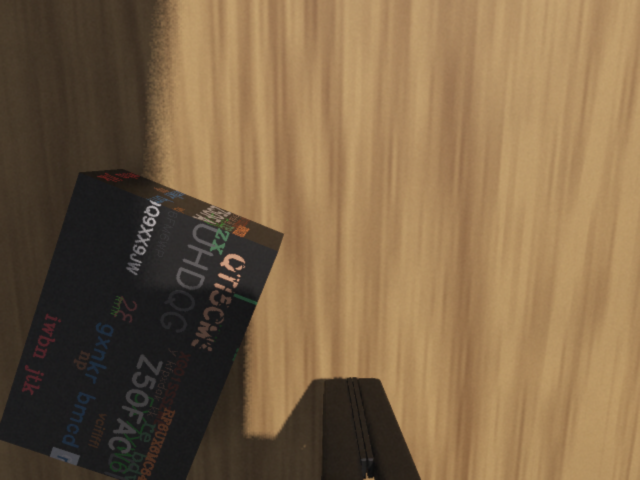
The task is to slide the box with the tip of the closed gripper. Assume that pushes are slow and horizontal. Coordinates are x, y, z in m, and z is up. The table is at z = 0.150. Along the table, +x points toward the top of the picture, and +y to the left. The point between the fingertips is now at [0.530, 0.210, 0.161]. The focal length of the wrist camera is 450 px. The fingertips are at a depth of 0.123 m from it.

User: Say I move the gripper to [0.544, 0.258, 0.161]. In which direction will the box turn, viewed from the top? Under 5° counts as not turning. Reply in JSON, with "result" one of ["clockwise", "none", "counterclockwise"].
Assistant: {"result": "none"}

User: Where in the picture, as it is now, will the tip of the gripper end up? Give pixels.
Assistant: [174, 336]

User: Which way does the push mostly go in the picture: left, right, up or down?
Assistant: left

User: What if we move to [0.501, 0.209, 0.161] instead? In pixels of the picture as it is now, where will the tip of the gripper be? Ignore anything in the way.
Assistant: [353, 478]
